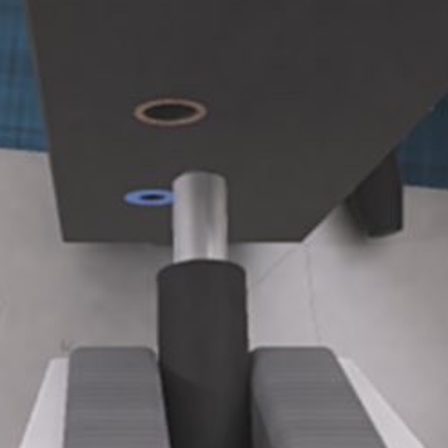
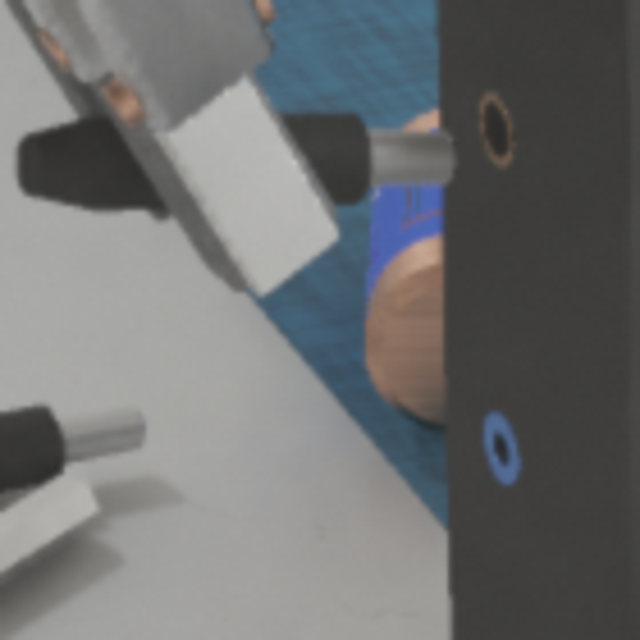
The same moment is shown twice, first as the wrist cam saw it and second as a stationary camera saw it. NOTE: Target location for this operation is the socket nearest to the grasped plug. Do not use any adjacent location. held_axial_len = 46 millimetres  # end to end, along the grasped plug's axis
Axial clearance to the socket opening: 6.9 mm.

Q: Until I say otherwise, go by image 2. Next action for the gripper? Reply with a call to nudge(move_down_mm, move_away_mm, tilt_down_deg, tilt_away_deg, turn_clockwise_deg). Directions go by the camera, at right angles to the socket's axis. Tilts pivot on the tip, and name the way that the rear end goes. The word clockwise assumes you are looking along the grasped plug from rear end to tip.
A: nudge(-1.6, 2.6, 10, 5, 0)
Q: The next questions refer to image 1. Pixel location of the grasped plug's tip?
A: [198, 177]
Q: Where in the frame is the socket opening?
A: [170, 112]
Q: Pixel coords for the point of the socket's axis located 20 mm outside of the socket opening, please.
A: [170, 301]
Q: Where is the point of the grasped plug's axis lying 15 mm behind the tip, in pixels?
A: [202, 312]
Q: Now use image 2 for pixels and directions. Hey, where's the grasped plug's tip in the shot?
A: [449, 156]
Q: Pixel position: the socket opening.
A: [496, 130]
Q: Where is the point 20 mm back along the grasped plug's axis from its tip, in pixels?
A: [269, 160]
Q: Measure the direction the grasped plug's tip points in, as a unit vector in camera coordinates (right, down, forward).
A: [0.87, -0.09, 0.48]
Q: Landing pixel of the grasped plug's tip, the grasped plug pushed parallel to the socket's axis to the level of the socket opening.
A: [510, 143]
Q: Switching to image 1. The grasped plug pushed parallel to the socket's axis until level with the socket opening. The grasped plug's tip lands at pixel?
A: [198, 112]
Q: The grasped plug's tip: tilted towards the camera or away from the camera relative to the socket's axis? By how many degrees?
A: 11° away
